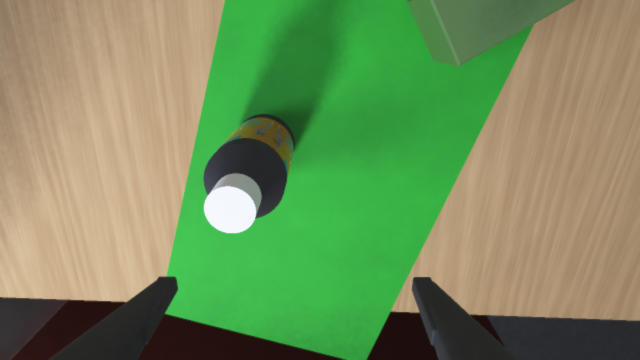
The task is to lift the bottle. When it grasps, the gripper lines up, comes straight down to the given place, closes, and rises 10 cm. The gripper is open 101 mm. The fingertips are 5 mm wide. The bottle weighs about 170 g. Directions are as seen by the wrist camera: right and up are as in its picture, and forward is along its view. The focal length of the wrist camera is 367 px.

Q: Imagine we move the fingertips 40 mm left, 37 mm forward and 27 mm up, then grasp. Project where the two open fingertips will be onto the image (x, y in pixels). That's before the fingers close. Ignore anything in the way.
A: (129, 213) and (318, 213)

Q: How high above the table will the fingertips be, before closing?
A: 137 mm

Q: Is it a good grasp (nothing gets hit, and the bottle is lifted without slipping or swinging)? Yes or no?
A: No

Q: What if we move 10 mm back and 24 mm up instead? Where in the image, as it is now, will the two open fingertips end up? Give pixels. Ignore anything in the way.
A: (167, 231) and (418, 232)

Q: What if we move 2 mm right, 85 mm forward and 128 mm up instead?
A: (231, 54) and (383, 54)

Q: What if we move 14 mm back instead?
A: (163, 293) and (421, 294)

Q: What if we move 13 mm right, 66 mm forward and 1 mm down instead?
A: (240, 255) and (406, 255)

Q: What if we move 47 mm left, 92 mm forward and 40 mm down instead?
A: (160, 303) and (308, 303)

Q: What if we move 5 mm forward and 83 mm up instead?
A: (182, 94) and (408, 94)

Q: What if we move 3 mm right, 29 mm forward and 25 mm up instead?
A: (206, 218) and (404, 218)

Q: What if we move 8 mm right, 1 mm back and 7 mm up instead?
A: (195, 266) and (430, 267)
